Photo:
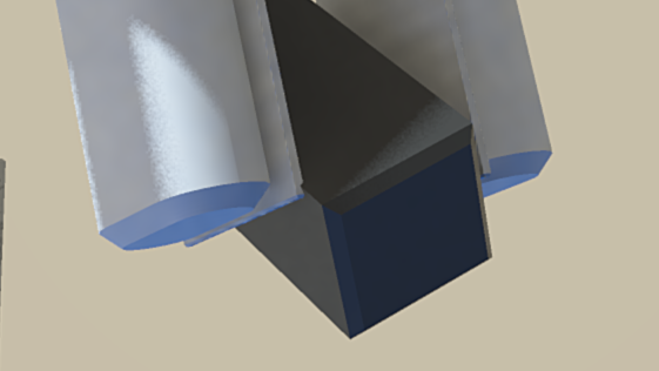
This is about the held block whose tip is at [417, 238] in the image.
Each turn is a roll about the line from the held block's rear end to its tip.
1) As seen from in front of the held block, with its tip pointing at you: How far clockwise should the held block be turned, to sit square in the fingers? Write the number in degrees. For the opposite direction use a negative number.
25
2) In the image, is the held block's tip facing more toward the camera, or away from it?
Toward
